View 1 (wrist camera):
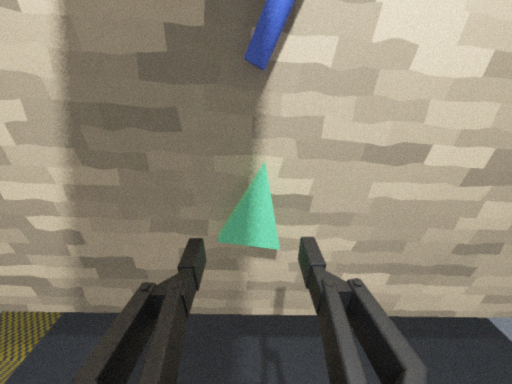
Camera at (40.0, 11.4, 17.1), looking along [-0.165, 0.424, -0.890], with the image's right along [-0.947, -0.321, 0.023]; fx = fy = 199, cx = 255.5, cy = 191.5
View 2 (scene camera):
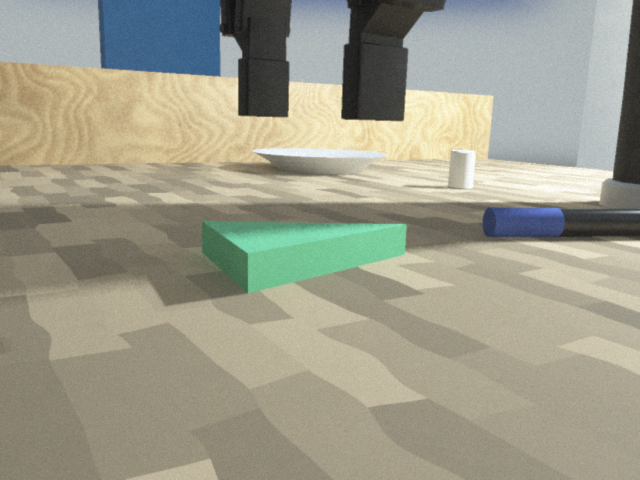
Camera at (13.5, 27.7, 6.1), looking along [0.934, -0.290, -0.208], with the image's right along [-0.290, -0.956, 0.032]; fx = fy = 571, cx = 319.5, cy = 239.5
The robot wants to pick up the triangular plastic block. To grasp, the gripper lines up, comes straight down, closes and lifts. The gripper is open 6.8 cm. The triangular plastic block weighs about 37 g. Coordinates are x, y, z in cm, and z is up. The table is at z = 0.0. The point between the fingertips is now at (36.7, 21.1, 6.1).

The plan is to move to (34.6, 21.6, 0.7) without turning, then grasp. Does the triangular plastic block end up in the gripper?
No.

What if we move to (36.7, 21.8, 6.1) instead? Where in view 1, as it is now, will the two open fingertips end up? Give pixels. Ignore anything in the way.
(203, 256) and (294, 254)

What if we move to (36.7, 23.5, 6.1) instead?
(198, 272) and (285, 270)

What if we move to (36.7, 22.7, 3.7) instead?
(206, 243) and (285, 242)
